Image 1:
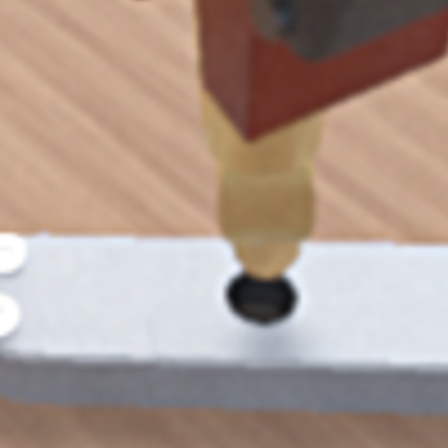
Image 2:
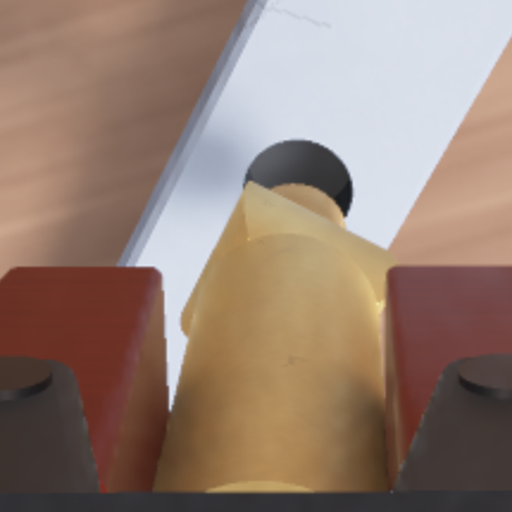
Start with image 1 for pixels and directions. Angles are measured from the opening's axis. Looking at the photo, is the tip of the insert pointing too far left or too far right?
It's pointing too far right.

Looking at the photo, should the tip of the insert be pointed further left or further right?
It should be pointed further left.

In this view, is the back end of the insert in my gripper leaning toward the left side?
Yes

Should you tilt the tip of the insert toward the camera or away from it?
toward

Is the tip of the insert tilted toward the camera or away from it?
away

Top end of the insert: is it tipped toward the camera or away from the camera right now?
toward
